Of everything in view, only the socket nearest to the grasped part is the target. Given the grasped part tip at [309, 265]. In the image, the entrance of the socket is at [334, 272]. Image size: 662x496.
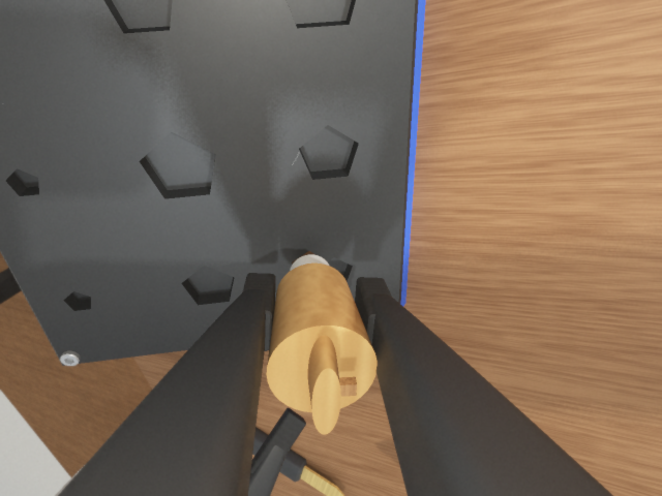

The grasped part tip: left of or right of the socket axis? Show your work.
Tip at [309, 265], socket at [334, 272]
Gap along the axis ≈ 3.7 mm
Pushed straight in, it lands at [308, 259]
Its miss has a component of 23.8 px left
Scale that way ≈ 2.7 px/mm
Offset = 23.8 / 2.7 = 8.8 mm
Final answer: Left
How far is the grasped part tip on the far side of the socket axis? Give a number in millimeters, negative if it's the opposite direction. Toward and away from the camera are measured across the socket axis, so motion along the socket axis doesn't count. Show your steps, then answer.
Tip at [309, 265], socket at [334, 272]
Gap along the axis ≈ 3.7 mm
Pushed straight in, it lands at [308, 259]
Its miss has a component of 17.8 px towards the camera
Scale that way ≈ 2.13 px/mm
Offset = 17.8 / 2.13 = 8.4 mm
Final answer: -8.4
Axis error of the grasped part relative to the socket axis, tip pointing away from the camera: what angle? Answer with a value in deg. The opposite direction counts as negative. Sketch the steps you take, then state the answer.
If it were straight, the grasped part would be seen about 38° from end-on
It's seen about 32° from end-on
Its back end leans 38 - 32 = 6° towards the camera, so its tip points away from the camera
Final answer: 6
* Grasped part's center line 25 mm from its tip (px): [314, 307]
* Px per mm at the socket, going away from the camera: 2.1
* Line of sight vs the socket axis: 39°
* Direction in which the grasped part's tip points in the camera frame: [-0.11, -0.50, 0.86]
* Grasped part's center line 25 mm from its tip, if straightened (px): [316, 313]
